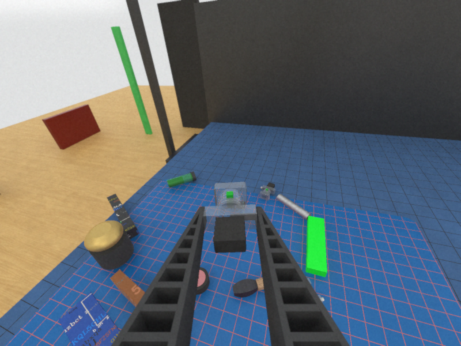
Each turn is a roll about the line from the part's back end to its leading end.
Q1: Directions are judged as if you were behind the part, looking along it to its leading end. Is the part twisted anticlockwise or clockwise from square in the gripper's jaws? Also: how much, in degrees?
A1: 3° anticlockwise

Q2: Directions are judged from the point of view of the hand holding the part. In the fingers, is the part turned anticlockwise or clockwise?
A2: Anticlockwise

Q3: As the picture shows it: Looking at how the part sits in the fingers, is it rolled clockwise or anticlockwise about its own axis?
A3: Anticlockwise
